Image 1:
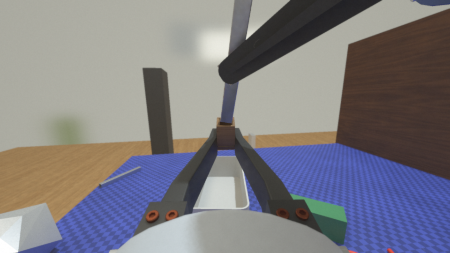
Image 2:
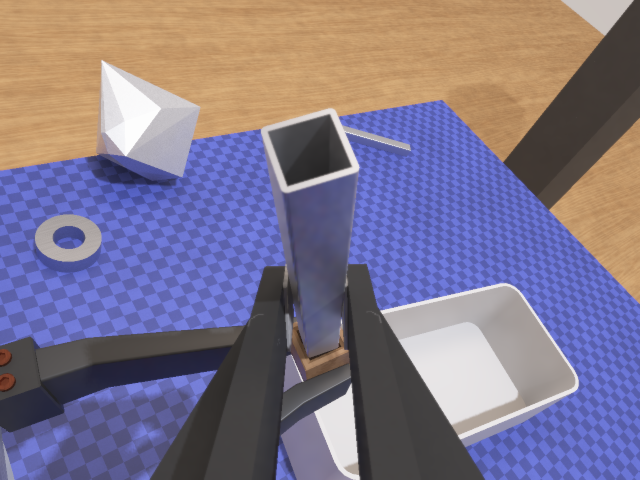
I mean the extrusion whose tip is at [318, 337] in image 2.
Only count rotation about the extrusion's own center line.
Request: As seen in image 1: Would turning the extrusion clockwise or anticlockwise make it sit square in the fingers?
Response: clockwise
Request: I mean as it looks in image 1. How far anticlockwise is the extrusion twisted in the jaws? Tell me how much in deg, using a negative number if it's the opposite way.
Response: 18
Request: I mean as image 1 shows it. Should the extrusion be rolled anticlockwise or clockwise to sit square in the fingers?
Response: clockwise
